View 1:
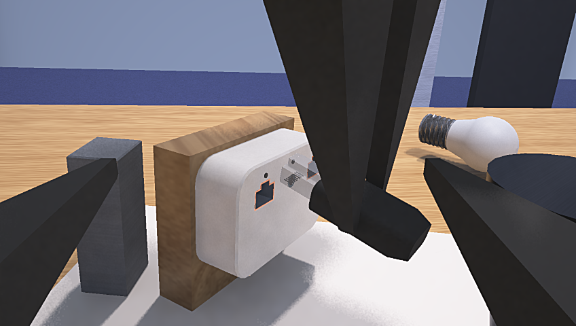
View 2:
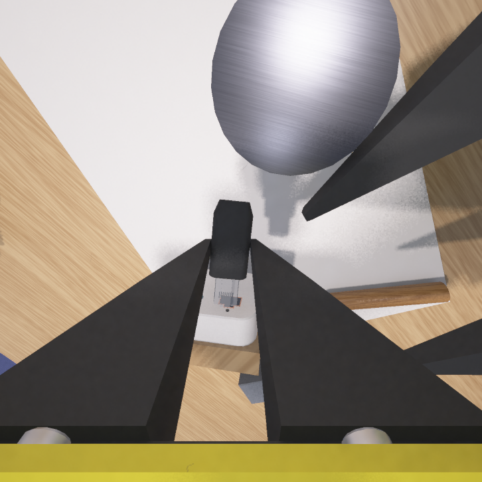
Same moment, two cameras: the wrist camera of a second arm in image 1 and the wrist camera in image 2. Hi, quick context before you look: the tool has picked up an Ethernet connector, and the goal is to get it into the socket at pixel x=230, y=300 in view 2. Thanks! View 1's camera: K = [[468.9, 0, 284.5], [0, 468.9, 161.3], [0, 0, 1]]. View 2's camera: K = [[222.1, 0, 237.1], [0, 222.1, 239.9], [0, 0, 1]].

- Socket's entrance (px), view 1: [264, 195]
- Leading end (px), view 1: [290, 167]
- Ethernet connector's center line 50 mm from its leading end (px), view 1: [415, 240]
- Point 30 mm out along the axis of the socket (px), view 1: [334, 218]
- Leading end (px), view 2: [225, 302]
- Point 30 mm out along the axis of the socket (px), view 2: [229, 256]
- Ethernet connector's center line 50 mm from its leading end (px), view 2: [234, 204]
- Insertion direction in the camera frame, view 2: [0.00, 0.91, 0.41]
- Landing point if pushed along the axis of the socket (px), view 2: [225, 318]
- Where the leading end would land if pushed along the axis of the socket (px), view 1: [265, 160]
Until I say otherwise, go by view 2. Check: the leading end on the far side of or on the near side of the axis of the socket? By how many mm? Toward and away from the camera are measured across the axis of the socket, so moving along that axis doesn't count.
Near side, 14 mm
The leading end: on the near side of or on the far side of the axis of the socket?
Near side
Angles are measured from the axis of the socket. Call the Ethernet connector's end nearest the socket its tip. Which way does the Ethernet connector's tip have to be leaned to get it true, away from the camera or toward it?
Away
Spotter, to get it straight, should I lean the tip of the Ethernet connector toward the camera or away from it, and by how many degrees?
Away from the camera, 12°
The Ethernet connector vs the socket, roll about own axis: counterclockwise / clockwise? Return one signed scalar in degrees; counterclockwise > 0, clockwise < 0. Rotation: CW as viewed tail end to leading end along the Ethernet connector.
+9
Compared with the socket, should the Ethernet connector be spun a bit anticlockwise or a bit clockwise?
clockwise
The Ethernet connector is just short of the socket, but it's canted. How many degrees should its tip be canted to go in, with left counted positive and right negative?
-6°
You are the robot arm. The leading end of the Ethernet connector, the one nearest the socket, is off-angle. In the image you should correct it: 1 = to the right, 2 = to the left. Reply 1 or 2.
1
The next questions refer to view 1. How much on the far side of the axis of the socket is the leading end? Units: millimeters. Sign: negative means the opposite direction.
-7
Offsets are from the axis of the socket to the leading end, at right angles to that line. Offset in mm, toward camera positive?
7 mm
